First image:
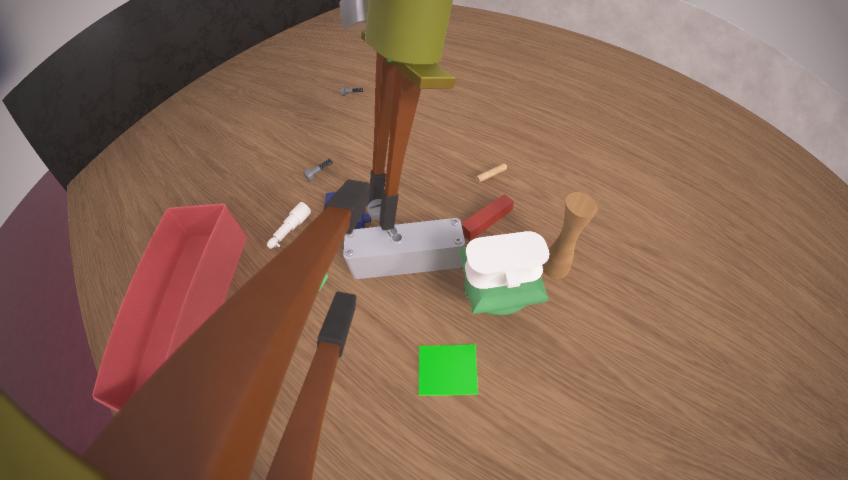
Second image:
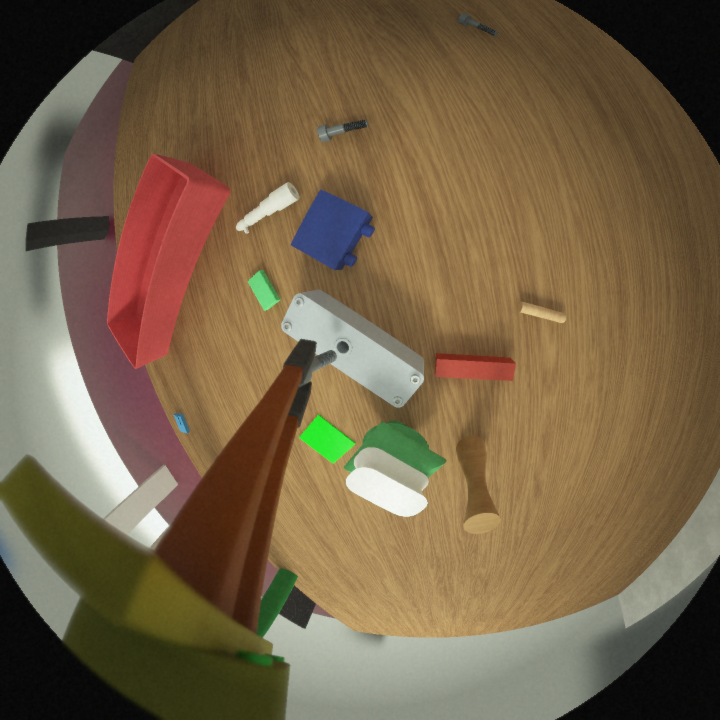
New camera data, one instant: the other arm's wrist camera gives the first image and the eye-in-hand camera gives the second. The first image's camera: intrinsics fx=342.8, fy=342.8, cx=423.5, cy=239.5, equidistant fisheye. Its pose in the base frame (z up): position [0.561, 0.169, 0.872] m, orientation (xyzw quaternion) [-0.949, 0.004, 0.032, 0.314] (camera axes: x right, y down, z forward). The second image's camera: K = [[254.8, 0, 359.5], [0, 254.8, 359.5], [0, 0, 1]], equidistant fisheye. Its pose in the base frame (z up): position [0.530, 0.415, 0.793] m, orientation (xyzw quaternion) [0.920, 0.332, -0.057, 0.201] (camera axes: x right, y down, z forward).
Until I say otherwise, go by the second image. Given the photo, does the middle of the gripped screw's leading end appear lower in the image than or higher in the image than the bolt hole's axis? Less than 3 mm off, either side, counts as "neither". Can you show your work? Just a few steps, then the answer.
Tip at (331, 355), bolt hole at (342, 347)
Gap along the axis ≈ 11.8 mm
Pushed straight in, it lands at (337, 350)
Its miss has a component of 3.2 px down in the image
Scale that way ≈ 1.43 px/mm
Offset = 3.2 / 1.43 = 2.2 mm
=> neither

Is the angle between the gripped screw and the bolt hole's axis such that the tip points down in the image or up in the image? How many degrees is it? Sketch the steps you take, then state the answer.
Tip at (331, 355)
20 mm back along its center line: (313, 364)
If it were straight, that would be at (320, 367)
The difference has a component of 1.5 px up in the image
At about 1.66 px/mm, that's 1.5 / 1.66 = 0.9 mm
Its tail end leans asin(0.9 / 20) = 3° that way, so its tip points down in the image
=> Down, 3°

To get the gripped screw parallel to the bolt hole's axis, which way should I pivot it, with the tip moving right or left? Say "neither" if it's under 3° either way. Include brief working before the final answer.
Tip at (331, 355)
20 mm back along its center line: (313, 364)
If it were straight, that would be at (320, 367)
The difference has a component of 7.1 px left
At about 1.63 px/mm, that's 7.1 / 1.63 = 4.4 mm
Its tail end leans asin(4.4 / 20) = 13° that way, so its tip points right
=> Left
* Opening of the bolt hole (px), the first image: (396, 237)
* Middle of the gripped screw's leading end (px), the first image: (393, 232)
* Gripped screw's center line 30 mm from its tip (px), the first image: (379, 212)
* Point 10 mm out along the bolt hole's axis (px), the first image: (395, 230)
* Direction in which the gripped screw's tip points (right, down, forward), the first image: [0.26, 0.50, 0.83]
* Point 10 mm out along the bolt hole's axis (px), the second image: (338, 351)
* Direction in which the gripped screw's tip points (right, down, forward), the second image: [0.44, -0.26, 0.86]
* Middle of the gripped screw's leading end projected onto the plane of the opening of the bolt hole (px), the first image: (395, 241)
